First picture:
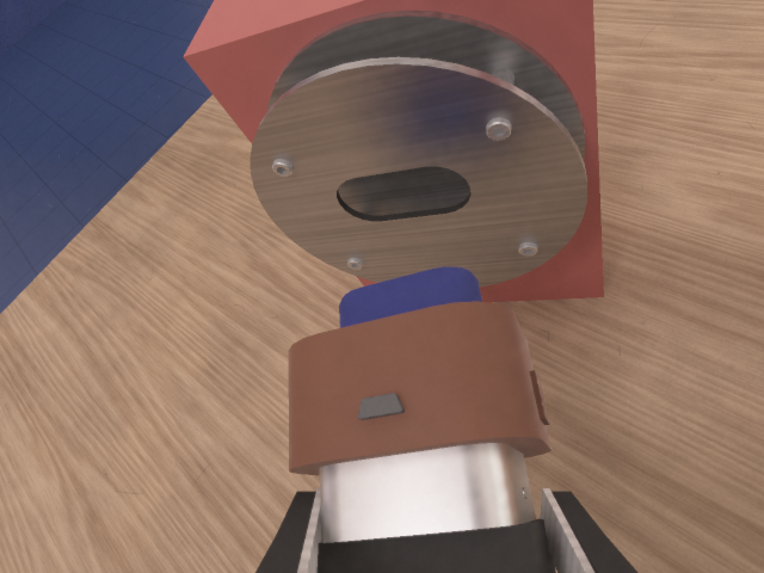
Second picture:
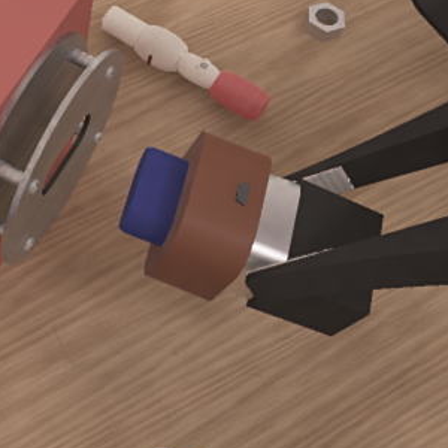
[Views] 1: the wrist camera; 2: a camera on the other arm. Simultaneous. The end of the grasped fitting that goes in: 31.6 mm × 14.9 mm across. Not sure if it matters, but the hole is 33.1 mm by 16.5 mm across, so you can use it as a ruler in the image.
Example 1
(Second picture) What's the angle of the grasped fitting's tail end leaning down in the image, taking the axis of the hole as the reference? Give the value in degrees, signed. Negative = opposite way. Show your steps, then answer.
Tip at x=133, y=187
50 mm back along its center line: x=279, y=245
If it were straight, that would be at x=278, y=262
The difference has a component of 16.0 px up in the image
At about 3.16 px/mm, that's 16.0 / 3.16 = 5.1 mm
Its tail end leans asin(5.1 / 50) = 6° that way, so its tip points down in the image
So: -6

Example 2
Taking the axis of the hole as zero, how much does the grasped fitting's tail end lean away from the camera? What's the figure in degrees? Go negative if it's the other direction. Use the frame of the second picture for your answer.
13

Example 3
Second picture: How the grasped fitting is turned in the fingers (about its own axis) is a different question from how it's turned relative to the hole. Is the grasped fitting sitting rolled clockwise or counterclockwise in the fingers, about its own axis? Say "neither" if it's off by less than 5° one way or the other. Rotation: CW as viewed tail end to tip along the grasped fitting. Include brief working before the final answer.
Across its tip, its midline runs from x=121, y=226 to x=145, y=150
Square in the fingers, that would run from x=126, y=216 to x=139, y=159
So it's rolled about 22° counterclockwise
So: counterclockwise

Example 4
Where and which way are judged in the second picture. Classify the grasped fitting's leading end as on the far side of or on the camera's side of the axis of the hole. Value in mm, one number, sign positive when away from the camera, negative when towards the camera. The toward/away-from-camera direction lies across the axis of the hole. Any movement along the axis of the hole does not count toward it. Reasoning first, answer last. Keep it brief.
The second picture: tip at x=133, y=187, hole at x=66, y=154
The first picture: tip at x=406, y=290, hole at x=401, y=196
Let g be the gap along the axis, d the offset away from the second picture's camera, and s the offset downward in the second picture
s ≈ -0.4 mm
In the second picture it looks 24.2 mm out along the axis: 0.98 g + 0.19 d = 24.2
In the first picture it looks 4.8 mm across the axis (right is positive): 0.83 d - 0.56 s = 4.8
Solving: g = 23.6 mm, d = 5.5 mm
So: 5.5

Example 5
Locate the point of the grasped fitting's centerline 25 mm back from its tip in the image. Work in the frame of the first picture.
x=420, y=404

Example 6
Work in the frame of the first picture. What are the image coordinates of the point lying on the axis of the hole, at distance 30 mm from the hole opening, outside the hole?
x=381, y=307

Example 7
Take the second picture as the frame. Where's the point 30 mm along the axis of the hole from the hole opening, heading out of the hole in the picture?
x=149, y=196

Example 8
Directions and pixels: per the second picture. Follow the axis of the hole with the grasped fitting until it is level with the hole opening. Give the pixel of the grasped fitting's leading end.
x=70, y=154

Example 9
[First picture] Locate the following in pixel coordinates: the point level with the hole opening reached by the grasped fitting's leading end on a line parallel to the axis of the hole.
x=419, y=206

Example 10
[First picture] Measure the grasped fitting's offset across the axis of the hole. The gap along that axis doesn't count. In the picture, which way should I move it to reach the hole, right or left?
left

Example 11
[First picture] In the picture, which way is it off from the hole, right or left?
right

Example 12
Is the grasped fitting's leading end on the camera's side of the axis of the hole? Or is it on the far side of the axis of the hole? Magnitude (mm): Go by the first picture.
2.9 mm to the far side

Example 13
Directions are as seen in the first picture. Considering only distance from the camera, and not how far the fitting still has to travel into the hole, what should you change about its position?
Move it closer to the camera
